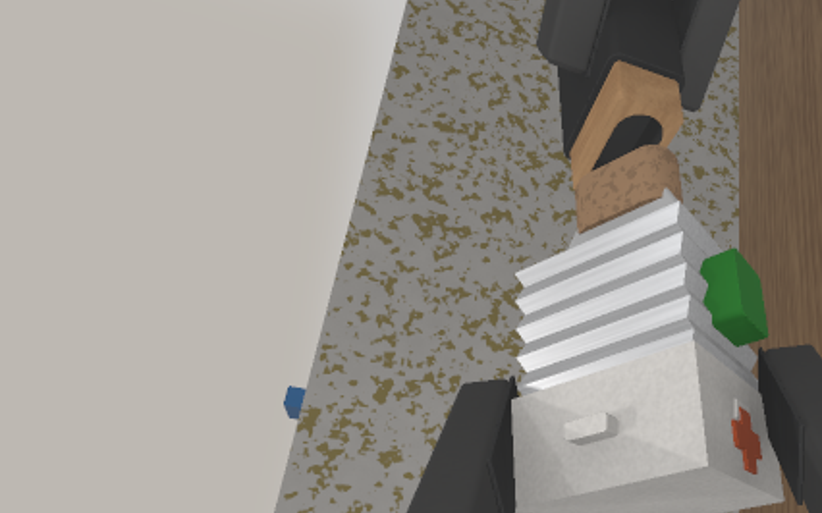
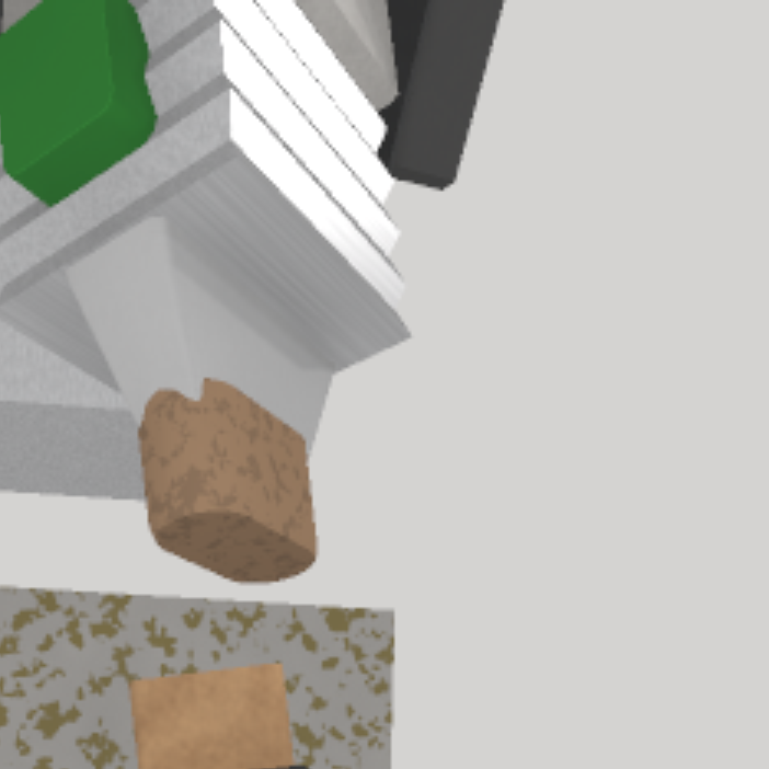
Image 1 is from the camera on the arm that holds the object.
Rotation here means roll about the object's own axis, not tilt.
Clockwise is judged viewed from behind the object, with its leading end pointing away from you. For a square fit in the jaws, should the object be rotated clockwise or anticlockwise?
Clockwise
